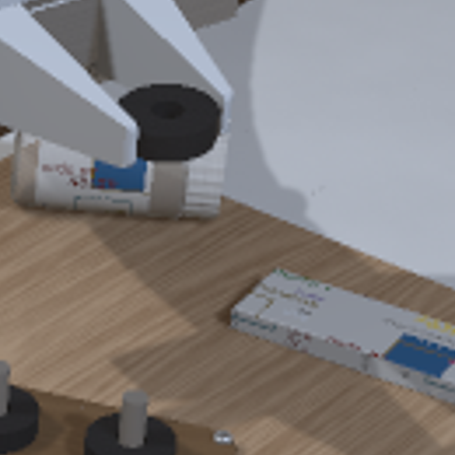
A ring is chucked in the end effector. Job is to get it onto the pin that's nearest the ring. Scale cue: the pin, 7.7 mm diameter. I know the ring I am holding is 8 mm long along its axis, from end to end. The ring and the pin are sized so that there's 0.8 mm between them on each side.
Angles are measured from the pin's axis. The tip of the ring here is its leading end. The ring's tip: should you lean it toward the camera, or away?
toward
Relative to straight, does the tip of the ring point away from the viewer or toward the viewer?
away
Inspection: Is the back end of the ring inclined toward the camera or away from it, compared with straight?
The back end is inclined 4° toward the camera.
